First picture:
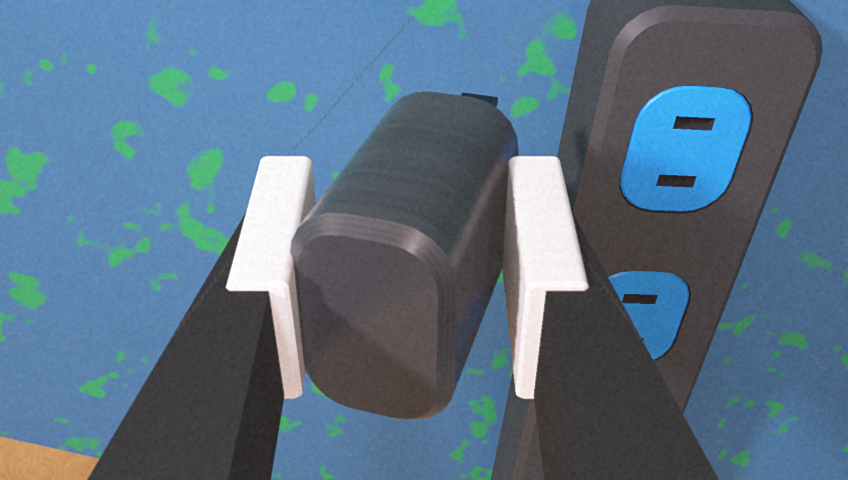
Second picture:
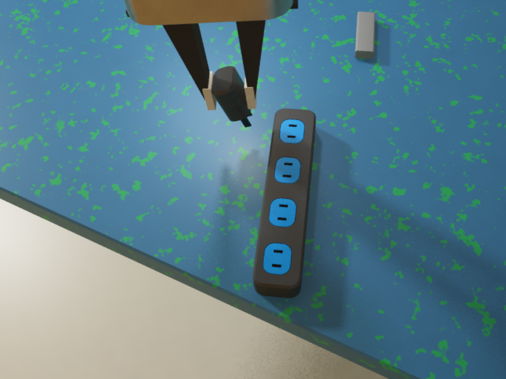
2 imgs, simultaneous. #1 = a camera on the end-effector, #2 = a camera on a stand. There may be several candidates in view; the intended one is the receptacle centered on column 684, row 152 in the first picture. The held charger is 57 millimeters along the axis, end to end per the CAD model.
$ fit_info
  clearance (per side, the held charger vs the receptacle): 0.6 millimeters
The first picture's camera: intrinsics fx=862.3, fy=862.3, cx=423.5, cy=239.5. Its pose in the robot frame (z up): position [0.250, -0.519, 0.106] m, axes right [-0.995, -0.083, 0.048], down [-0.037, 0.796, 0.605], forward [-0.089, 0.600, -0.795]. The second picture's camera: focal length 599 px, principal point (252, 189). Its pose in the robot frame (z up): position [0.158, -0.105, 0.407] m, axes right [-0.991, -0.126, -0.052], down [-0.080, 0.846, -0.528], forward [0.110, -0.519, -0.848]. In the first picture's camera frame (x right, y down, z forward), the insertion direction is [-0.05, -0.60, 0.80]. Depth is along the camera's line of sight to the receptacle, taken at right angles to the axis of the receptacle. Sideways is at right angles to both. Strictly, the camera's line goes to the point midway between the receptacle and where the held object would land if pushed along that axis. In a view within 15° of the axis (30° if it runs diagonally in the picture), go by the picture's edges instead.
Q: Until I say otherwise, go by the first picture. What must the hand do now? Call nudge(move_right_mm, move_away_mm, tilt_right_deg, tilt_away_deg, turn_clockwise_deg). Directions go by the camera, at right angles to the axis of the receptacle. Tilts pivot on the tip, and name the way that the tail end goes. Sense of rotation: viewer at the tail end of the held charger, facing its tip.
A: nudge(33.0, 23.7, 17, 11, 5)
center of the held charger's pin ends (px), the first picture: (479, 130)
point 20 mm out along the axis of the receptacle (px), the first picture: (718, 214)
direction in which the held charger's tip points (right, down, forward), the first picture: [0.29, -0.54, 0.79]
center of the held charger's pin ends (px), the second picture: (248, 121)
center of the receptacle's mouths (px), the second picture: (292, 131)
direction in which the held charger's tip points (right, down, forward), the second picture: [0.38, 0.54, 0.75]
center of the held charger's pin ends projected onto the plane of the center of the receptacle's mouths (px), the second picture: (249, 123)
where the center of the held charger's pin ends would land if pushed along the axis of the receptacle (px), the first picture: (476, 119)
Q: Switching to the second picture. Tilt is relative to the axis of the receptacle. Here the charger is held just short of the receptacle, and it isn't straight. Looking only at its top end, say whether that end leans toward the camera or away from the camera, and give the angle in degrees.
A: Away from the camera, 4°
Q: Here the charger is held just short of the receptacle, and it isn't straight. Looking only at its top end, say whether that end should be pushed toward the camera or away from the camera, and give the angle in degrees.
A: Toward the camera, 4°
